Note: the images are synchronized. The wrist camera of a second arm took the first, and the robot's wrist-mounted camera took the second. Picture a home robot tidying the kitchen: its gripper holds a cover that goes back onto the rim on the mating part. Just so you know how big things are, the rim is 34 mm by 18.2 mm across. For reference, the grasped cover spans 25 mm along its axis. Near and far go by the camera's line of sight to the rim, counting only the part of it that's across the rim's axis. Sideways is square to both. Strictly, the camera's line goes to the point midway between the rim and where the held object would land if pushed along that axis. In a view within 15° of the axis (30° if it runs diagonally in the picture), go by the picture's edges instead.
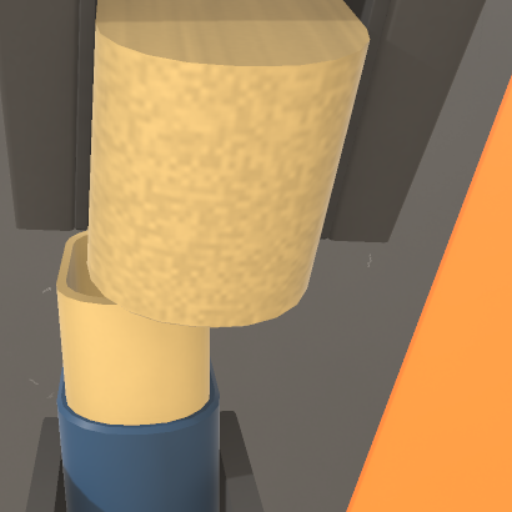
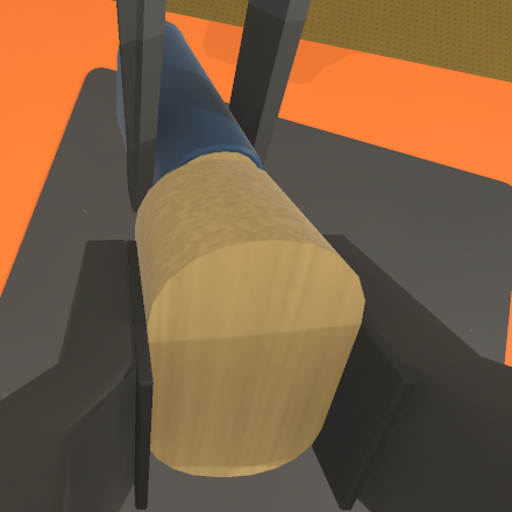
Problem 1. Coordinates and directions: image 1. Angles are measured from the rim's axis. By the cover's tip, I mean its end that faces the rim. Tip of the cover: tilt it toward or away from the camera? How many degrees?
Toward, 14°
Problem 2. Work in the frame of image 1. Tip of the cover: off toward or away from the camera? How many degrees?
Away, 14°
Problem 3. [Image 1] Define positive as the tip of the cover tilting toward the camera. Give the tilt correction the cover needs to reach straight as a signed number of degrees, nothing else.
14
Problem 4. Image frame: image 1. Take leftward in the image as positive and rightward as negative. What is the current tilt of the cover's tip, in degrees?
6°
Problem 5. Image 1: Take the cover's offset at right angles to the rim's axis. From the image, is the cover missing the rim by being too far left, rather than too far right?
No
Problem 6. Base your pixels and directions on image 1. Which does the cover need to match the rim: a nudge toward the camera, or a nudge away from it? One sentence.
It needs a nudge away from the camera.
